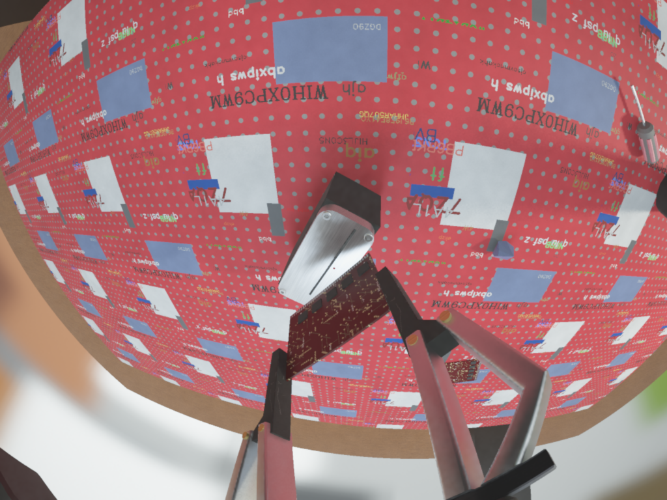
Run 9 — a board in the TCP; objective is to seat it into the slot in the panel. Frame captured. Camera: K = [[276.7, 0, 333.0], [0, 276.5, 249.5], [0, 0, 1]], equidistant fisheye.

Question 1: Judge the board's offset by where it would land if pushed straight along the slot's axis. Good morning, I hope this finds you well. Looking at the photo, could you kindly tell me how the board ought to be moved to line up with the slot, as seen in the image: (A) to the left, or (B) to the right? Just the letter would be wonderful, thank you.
A

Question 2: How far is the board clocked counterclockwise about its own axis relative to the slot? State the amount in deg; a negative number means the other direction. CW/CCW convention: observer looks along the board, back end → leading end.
-20

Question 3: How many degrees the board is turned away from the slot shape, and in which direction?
20° clockwise

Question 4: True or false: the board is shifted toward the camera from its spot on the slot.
False

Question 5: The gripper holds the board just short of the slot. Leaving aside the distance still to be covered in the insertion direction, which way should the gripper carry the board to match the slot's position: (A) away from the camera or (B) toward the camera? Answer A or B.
B

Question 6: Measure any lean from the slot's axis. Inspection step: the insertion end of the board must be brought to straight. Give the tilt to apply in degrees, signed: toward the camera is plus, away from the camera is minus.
15°

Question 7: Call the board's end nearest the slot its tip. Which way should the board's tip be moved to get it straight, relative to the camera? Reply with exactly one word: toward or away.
toward
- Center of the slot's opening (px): (329, 266)
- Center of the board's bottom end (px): (327, 287)
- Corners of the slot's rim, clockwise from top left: (353, 230), (355, 231), (311, 294), (309, 293)
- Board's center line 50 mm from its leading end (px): (333, 332)
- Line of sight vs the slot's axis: 42°
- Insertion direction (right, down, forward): [0.15, -0.60, 0.78]
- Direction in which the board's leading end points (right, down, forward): [-0.08, -0.42, 0.91]
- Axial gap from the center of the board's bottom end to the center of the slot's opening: 18.2 mm
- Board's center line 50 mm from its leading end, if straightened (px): (314, 343)
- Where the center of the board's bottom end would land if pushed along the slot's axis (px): (331, 270)
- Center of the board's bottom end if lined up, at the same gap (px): (325, 282)
